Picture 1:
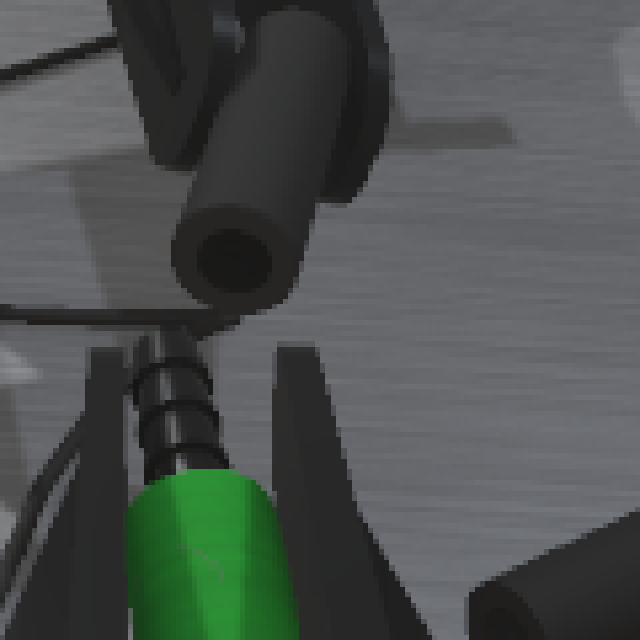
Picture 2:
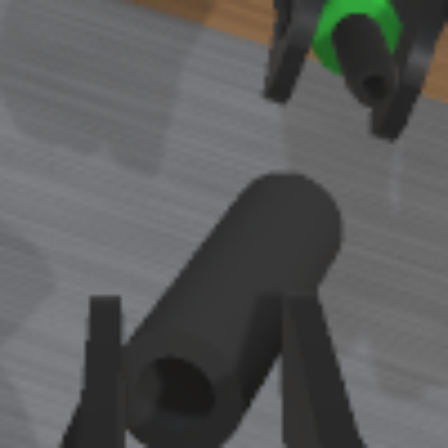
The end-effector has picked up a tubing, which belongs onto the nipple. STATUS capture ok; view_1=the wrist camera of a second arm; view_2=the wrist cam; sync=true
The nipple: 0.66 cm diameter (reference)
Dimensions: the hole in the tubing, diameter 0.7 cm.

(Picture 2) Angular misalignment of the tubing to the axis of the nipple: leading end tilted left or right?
Right
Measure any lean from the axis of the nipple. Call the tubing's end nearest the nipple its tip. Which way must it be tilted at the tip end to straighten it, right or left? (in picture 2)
left
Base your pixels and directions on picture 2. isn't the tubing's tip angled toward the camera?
no
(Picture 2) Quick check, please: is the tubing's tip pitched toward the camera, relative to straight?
No
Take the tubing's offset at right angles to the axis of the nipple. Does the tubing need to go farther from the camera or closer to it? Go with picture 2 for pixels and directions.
Closer to the camera, by 3 mm.
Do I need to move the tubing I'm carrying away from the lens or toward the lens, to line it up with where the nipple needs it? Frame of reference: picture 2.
I need to move it toward the lens.
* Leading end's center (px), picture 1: (234, 261)
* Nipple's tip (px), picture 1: (164, 352)
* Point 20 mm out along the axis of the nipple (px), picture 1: (136, 203)
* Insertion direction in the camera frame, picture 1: [0.14, 0.51, -0.85]
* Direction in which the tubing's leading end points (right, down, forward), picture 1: [-0.18, 0.44, -0.88]
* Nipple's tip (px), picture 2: (375, 88)
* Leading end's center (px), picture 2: (288, 224)
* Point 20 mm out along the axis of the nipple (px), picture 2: (399, 151)
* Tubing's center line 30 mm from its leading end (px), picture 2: (207, 345)
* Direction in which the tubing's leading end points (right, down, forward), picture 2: [0.28, -0.25, 0.93]
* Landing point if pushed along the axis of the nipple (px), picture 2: (271, 142)
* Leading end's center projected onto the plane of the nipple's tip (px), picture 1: (277, 438)
